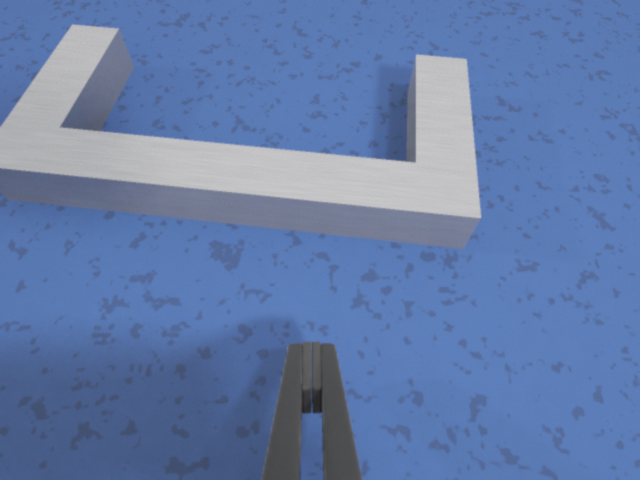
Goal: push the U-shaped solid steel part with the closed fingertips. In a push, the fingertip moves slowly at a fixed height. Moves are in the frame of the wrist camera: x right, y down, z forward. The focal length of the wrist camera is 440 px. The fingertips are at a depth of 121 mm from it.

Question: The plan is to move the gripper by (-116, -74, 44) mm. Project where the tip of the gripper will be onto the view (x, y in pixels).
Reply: (4, 125)

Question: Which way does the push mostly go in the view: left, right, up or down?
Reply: left

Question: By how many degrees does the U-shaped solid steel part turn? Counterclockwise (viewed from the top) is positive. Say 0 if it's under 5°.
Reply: -10
